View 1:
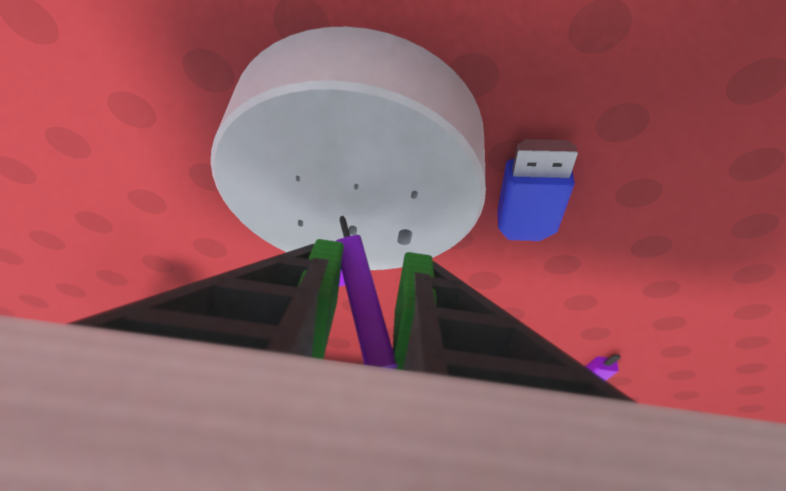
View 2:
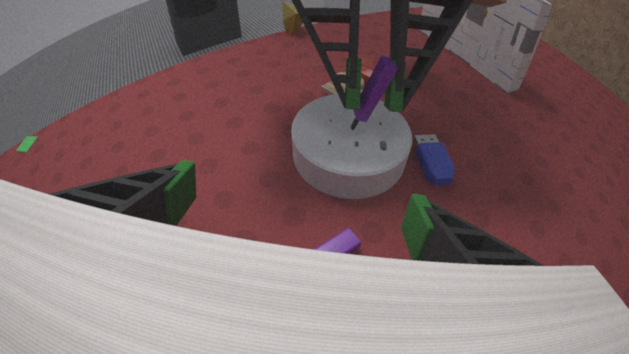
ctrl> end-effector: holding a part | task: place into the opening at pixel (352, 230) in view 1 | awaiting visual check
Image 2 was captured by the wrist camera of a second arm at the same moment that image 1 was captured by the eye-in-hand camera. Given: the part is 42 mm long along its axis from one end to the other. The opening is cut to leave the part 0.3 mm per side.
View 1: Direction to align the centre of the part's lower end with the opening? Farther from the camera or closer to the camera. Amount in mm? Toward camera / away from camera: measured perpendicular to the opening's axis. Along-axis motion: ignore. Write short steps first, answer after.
View 1: tip at (342, 218), opening at (352, 230)
View 2: tip at (351, 128), opening at (356, 143)
Let g be the gap along the axis, d the offset away from view 1's camera, and s the offset to the right in view 1
s ≈ -3.1 mm
In view 1 it looks -2.4 mm out along the axis: 0.8 g + 0.6 d + 0.01 s = -2.4
In view 2 it looks 7.5 mm out along the axis: 0.72 g - 0.69 d + 0.04 s = 7.5
Solving: g = 3.0 mm, d = -7.9 mm
Answer: 7.9 mm farther
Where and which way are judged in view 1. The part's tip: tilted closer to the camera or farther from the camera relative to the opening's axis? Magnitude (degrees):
4° farther
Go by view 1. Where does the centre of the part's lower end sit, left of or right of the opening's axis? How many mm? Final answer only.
3.1 mm left
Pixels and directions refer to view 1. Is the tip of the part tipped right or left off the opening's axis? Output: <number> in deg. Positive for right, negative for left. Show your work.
Tip at (342, 218)
30 mm back along its center line: (370, 325)
If it were straight, that would be at (322, 329)
The difference has a component of 46.3 px right
At about 4.76 px/mm, that's 46.3 / 4.76 = 9.7 mm
Its tail end leans asin(9.7 / 30) = 19° that way, so its tip points left
Answer: -19
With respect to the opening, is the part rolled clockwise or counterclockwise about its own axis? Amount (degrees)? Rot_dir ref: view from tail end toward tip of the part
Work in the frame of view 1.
Hard to tell from this view: probably between 4° counterclockwise and 33° counterclockwise. A closer look or another angle would help.
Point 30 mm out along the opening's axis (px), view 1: (335, 335)
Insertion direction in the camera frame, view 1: [0.08, -0.81, 0.58]
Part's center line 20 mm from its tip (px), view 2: (368, 98)
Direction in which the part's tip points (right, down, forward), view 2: [-0.33, 0.62, 0.71]
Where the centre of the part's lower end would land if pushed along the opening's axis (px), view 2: (351, 132)
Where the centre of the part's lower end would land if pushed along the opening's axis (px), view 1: (344, 209)
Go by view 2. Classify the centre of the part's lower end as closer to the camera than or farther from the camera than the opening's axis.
Farther
